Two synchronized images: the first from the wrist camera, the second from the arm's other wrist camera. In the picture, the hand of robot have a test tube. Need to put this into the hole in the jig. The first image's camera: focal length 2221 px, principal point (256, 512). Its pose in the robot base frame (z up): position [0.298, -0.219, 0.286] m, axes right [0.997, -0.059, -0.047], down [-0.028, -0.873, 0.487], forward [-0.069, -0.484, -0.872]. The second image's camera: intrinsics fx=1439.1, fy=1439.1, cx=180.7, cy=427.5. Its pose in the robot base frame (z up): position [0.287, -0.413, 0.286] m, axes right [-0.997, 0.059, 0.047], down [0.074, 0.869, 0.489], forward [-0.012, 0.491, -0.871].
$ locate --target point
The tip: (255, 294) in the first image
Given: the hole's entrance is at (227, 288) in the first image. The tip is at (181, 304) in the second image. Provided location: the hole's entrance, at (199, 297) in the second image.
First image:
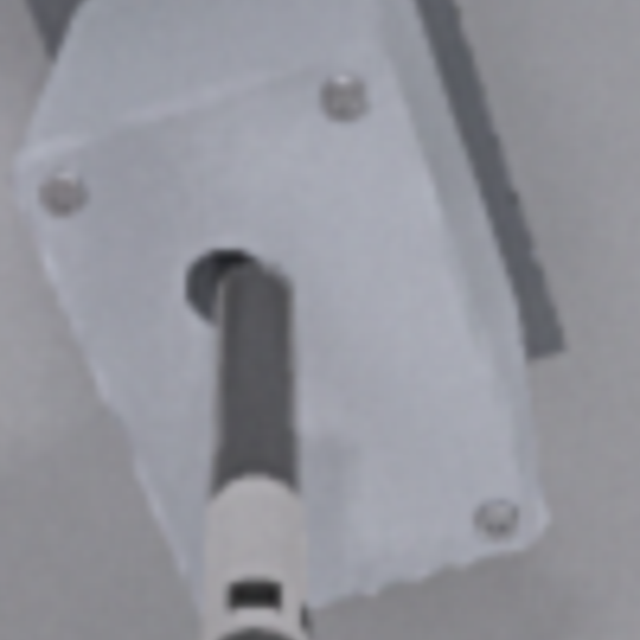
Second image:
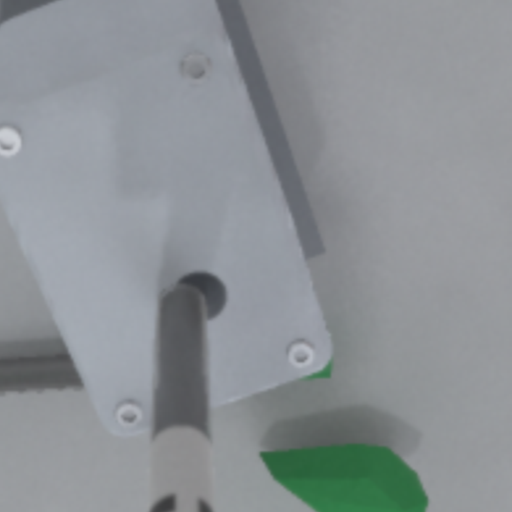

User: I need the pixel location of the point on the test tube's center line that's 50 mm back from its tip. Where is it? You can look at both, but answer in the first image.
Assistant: (255, 525)
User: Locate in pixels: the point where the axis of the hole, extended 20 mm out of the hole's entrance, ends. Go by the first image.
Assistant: (216, 367)
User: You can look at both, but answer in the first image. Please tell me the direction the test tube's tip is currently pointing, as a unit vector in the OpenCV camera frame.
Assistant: [0.00, -0.49, 0.87]
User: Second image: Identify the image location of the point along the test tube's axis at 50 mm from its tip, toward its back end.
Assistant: (181, 456)
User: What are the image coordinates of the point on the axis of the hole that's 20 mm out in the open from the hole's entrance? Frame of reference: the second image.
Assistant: (206, 349)
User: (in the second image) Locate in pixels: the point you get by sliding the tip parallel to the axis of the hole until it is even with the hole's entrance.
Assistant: (180, 299)
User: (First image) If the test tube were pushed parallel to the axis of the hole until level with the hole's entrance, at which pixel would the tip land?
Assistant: (256, 286)
